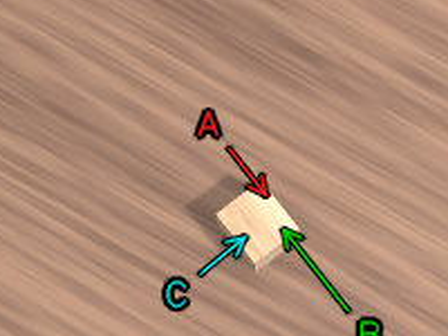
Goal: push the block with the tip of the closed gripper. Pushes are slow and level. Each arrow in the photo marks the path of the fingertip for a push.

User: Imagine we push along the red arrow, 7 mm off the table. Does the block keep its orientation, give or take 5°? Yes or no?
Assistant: No
